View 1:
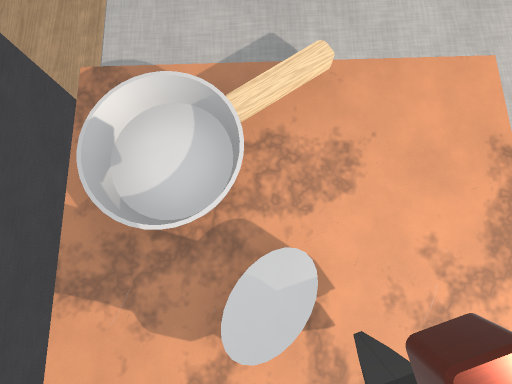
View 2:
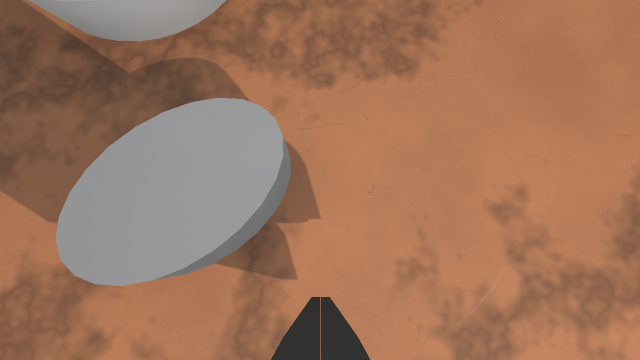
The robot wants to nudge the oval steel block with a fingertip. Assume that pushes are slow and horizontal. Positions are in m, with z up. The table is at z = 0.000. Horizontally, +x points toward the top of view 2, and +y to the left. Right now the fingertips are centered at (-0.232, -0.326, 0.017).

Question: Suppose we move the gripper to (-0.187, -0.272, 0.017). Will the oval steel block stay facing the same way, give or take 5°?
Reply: Yes
